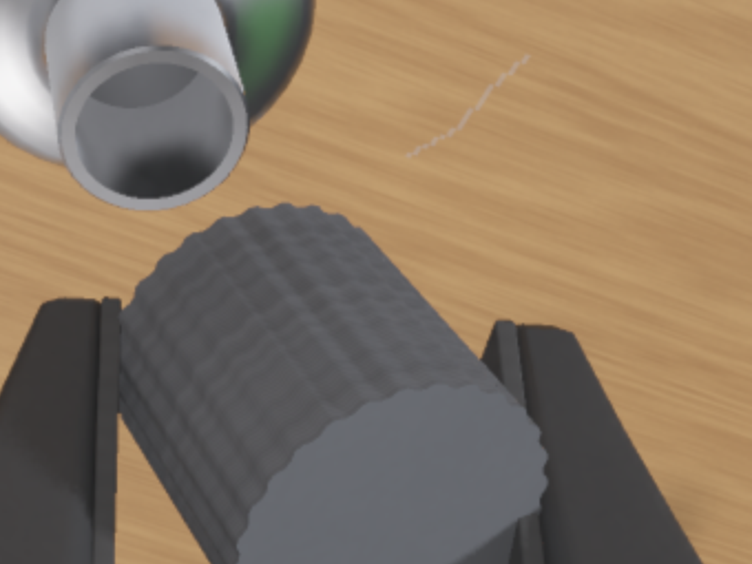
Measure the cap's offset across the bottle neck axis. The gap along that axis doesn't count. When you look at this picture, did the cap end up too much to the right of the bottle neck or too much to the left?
right
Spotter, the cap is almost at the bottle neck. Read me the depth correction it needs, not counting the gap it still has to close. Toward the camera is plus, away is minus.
+0.8 mm
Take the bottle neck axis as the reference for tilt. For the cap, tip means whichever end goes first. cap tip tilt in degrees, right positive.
-16
